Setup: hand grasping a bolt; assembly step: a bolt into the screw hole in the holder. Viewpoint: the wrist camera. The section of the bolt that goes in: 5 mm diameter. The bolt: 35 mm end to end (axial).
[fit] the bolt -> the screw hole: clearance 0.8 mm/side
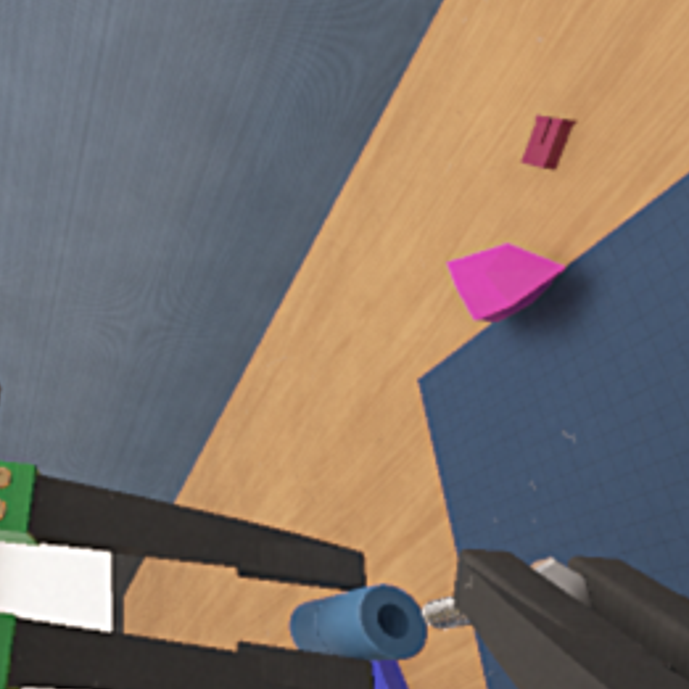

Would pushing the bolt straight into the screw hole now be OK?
Yes. It's lined up and straight, so slide it straight in.
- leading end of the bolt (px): (435, 615)
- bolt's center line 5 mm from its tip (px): (450, 612)
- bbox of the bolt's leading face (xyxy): [422, 601, 449, 629]
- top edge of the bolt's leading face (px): (430, 601)
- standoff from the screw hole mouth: 16 mm
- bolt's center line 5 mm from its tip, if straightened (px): (450, 613)
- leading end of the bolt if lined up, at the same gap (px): (435, 615)
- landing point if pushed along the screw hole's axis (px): (393, 621)
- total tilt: 1°
